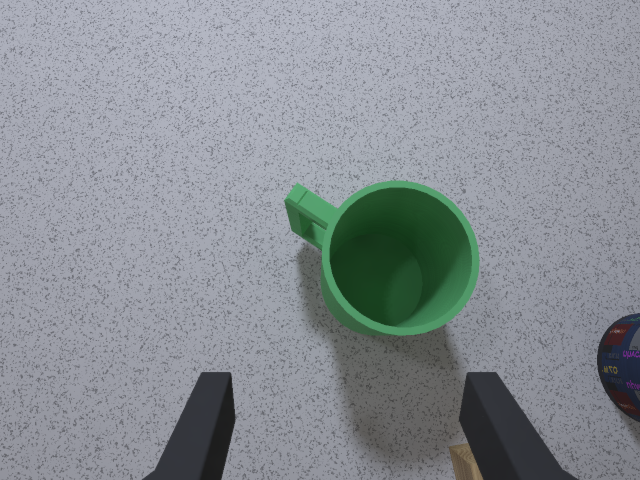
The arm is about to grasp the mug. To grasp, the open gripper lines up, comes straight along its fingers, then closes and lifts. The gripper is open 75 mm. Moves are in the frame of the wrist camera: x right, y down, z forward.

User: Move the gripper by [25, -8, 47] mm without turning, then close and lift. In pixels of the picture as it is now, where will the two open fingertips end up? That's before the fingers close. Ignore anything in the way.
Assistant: [312, 338] and [481, 338]

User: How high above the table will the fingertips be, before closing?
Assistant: 102 mm

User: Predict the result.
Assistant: The fingers miss it, and close on air.
